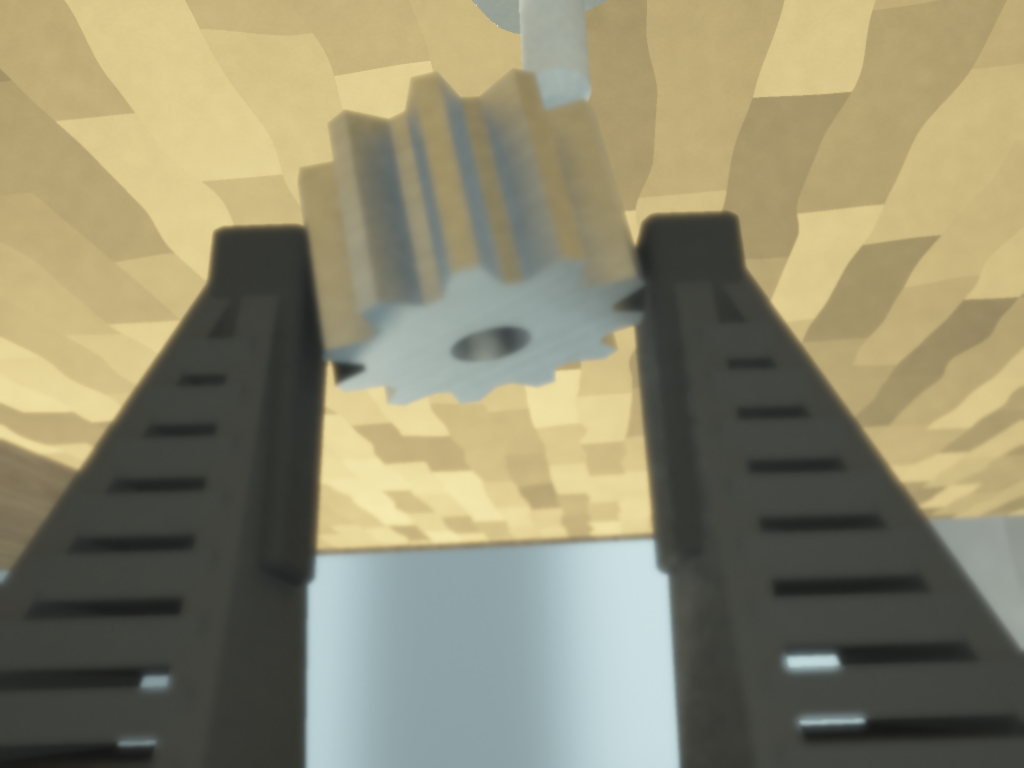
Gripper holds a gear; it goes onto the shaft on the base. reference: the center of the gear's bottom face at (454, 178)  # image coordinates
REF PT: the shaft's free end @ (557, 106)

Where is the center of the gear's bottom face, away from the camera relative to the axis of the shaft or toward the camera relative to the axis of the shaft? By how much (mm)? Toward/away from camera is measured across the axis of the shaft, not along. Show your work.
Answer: Leading end at (454, 178), shaft at (557, 106)
Gap along the axis ≈ 10.7 mm
Pushed straight on, it lands at (454, 91)
Its miss has a component of 18.7 px toward the camera
Scale that way ≈ 6.49 px/mm
Offset = 18.7 / 6.49 = 2.9 mm
So: toward, 2.9 mm
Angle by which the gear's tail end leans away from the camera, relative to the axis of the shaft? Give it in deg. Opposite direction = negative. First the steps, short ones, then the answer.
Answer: Leading end at (454, 178)
10 mm back along its center line: (474, 266)
If it were straight, that would be at (455, 267)
The difference has a component of 0.8 px away from the camera
At about 5.22 px/mm, that's 0.8 / 5.22 = 0.2 mm
Its tail end leans asin(0.2 / 10) = 1° that way, so its leading end points toward the camera
So: 1
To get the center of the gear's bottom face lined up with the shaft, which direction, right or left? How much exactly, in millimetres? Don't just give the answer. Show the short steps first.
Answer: Leading end at (454, 178), shaft at (557, 106)
Gap along the axis ≈ 10.7 mm
Pushed straight on, it lands at (454, 91)
Its miss has a component of 102.9 px left
Scale that way ≈ 9.51 px/mm
Offset = 102.9 / 9.51 = 10.8 mm
So: right, 10.8 mm
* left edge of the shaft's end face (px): (539, 106)
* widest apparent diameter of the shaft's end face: 36 px
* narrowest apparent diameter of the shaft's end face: 24 px
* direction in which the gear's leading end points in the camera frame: [-0.21, -0.92, 0.33]
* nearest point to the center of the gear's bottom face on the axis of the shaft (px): (562, 191)
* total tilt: 10 degrees
